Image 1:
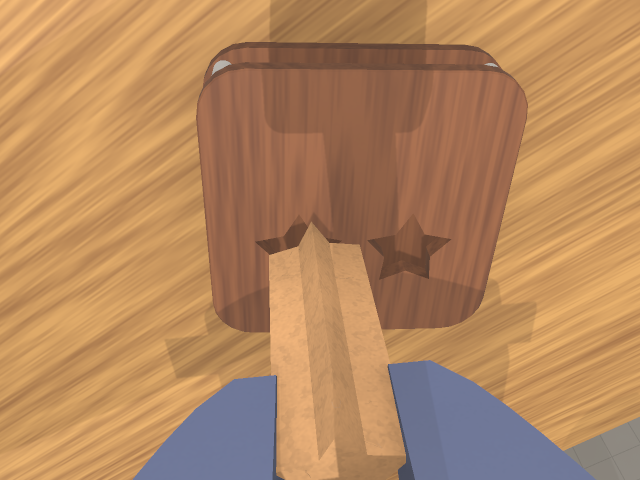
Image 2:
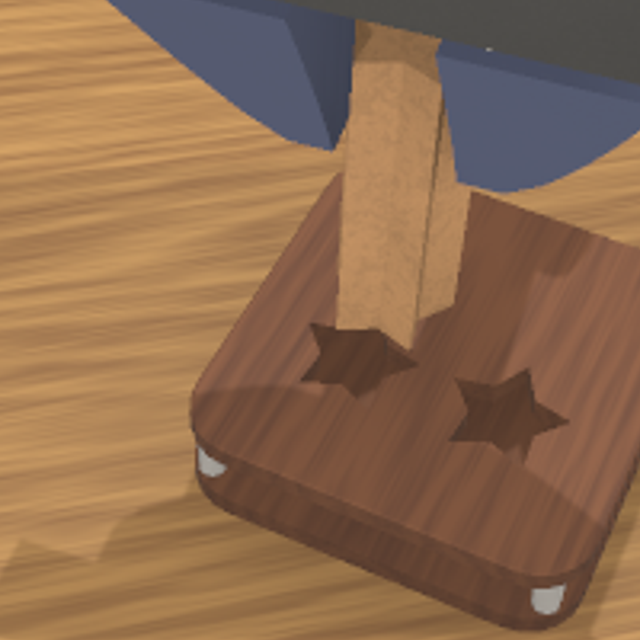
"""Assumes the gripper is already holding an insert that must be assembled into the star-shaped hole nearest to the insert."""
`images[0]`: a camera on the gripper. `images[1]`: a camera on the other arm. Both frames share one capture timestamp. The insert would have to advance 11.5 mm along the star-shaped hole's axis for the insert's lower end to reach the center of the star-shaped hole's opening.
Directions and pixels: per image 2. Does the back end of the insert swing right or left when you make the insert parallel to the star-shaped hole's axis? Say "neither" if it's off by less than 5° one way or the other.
neither
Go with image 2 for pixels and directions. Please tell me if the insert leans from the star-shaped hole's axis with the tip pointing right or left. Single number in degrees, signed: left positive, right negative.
1
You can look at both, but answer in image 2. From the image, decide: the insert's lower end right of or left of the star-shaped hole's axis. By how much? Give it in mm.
right, 5.3 mm
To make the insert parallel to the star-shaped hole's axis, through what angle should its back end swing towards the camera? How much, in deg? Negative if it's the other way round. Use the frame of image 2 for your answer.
2
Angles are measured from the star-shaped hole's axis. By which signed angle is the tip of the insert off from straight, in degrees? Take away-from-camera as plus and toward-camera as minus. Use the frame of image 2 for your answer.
-2°
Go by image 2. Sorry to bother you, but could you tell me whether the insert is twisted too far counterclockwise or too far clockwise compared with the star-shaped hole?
Counterclockwise
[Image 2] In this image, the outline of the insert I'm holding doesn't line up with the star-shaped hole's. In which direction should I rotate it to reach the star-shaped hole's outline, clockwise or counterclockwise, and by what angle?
Clockwise, 6°.
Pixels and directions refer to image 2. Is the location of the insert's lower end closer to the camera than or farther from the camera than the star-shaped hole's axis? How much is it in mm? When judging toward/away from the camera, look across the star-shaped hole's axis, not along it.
farther, 3.7 mm
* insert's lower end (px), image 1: [315, 262]
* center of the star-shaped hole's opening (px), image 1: [298, 252]
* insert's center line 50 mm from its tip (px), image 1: [338, 430]
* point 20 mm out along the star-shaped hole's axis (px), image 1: [302, 302]
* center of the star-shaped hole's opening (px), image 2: [355, 357]
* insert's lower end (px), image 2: [388, 302]
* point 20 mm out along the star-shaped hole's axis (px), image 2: [358, 286]
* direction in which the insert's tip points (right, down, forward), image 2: [-0.06, 0.63, 0.77]
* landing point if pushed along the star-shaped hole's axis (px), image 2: [386, 343]
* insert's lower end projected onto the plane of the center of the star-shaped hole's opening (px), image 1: [312, 235]
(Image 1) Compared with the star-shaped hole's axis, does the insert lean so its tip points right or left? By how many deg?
left, 1°
